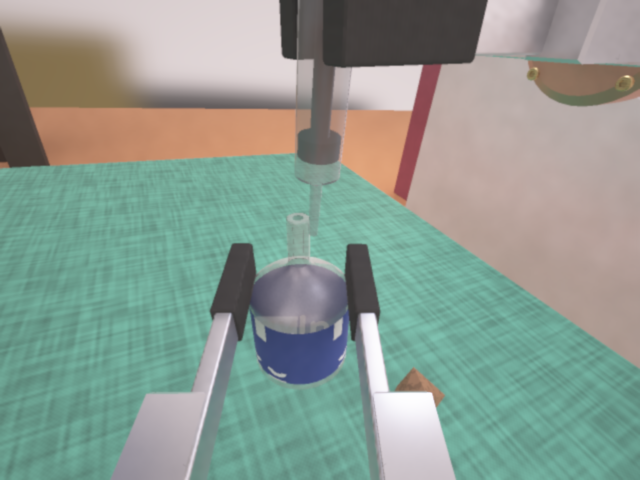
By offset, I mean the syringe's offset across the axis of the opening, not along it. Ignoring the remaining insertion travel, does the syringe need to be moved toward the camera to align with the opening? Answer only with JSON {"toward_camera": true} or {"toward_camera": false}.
{"toward_camera": false}
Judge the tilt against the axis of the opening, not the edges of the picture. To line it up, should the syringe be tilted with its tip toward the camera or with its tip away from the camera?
Tilt it 6° with its tip toward the camera.
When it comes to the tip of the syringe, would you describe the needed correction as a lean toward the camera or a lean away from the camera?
Toward
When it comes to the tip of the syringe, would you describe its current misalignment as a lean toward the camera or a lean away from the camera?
Away
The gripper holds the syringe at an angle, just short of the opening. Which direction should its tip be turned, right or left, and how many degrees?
Right, 3 degrees
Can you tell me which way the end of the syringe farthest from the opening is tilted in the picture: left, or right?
Right
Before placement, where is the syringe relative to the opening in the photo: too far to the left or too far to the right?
It's too far to the right.
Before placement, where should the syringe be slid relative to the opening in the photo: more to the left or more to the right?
It should be slid more to the left.
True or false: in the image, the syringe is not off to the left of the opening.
True
